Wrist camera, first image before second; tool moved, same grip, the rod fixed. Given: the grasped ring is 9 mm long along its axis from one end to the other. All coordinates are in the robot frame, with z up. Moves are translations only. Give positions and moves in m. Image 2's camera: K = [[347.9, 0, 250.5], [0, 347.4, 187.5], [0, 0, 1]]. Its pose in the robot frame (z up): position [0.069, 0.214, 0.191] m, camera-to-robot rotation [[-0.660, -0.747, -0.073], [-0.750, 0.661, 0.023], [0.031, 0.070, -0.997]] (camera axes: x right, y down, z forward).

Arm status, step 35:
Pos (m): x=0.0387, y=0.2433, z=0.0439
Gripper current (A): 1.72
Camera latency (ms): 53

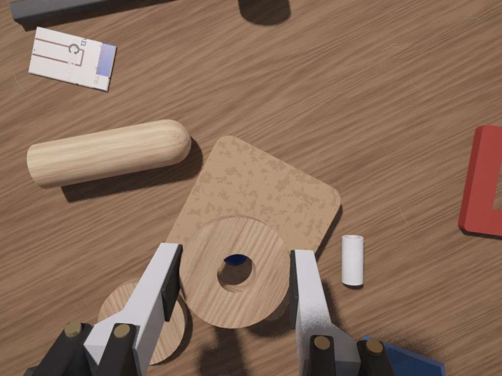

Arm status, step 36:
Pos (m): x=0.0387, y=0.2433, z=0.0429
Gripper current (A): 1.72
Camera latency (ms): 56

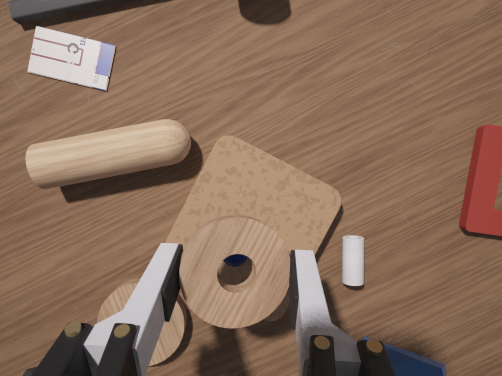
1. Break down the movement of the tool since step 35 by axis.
x=0.0000, y=0.0000, z=-0.0010
